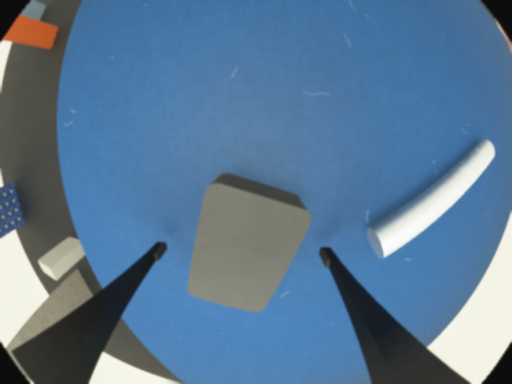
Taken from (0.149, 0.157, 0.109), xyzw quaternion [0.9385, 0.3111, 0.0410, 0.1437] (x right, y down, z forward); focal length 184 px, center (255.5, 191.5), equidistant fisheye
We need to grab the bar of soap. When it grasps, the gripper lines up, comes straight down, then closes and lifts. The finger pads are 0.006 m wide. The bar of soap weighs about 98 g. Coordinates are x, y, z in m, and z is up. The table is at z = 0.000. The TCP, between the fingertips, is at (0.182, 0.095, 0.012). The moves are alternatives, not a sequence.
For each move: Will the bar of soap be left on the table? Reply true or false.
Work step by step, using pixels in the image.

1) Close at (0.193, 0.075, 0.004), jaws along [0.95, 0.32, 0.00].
Open fingertips: (172, 248) and (300, 283)
Their height above the table: 0.004 m
Way in: clear.
The fingers overlap it by 0.021 m from their tips.
Width at the pads: 0.055 m
Once gripped, the pads press on it head-on.
Weight: about 98 g
Center of mass: (241, 251), 0.023 m horizontally from the middle of where it's gripped
The pads can hold that.
Answer: false

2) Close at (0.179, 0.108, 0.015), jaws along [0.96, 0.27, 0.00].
Open fingertips: (168, 206) and (321, 258)
Their height above the table: 0.015 m
Way in: clear.
The fingers overlap it by 0.011 m from their tips.
Width at the pads: 0.055 m
Once gripped, the pads press on it head-on.
Weight: about 98 g
Center of mass: (241, 251), 0.013 m horizontally from the middle of where it's gripped
The pads can hold that.
Answer: false

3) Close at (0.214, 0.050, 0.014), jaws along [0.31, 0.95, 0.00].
Open fingertips: (199, 320) and (299, 280)
Their height above the table: 0.014 m
Way in: clear.
The fingers overlap it by 0.011 m from their tips.
They only catch its edge, so the first finger pushes it aside.
Answer: true

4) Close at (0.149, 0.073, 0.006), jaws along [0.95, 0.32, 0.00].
Open fingertips: (126, 216) and (255, 262)
Their height above the table: 0.006 m
Way in: a finger hits the bar of soap at (256, 279).
Answer: true

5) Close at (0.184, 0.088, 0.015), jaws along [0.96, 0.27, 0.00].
Open fingertips: (163, 234) and (306, 280)
Their height above the table: 0.015 m
Way in: clear.
The fingers overlap it by 0.010 m from their tips.
Width at the pads: 0.055 m
Once gripped, the pads press on it head-on.
Weight: about 98 g
Center of mass: (241, 251), 0.008 m horizontally from the middle of where it's gripped
The pads can hold that.
Answer: false

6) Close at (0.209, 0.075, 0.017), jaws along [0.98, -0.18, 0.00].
Open fingertips: (198, 245) and (296, 316)
Their height above the table: 0.017 m
Way in: a finger hits the bar of soap at (192, 255).
Answer: true
